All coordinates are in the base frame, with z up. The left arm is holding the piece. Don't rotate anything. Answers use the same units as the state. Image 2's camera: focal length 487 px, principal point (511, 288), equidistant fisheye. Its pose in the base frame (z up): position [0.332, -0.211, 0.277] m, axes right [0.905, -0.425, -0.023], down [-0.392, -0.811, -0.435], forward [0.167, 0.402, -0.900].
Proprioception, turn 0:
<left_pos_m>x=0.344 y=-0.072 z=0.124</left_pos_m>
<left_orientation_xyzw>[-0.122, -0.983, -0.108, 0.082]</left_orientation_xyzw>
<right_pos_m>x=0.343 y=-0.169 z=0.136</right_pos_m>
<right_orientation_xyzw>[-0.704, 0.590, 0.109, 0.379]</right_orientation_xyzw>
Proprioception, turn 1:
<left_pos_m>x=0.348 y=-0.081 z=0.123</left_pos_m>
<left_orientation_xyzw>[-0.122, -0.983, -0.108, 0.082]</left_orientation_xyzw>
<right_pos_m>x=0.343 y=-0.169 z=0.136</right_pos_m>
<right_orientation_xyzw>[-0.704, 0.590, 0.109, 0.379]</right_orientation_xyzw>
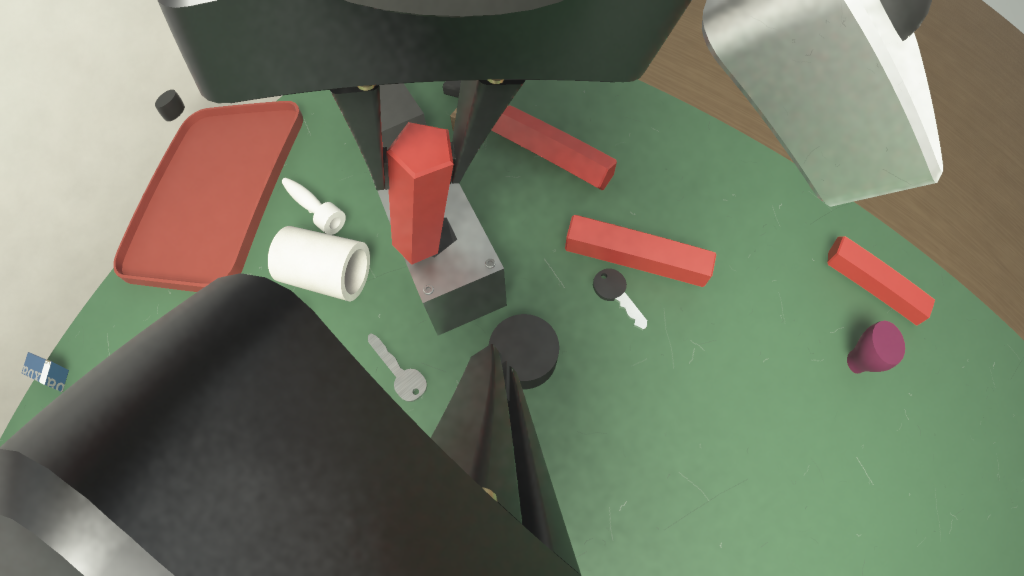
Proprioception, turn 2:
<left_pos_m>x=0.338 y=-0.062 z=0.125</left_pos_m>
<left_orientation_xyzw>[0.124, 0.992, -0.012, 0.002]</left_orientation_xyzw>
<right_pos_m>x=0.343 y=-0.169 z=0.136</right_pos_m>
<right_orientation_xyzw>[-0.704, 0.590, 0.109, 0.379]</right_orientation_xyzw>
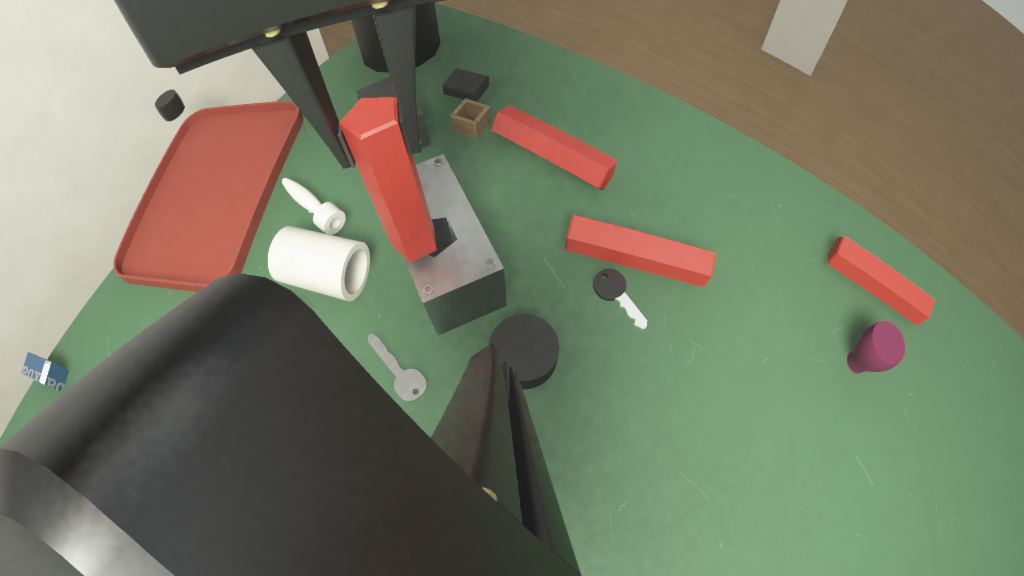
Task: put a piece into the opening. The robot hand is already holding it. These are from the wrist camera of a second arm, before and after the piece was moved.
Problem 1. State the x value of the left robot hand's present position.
0.338 m
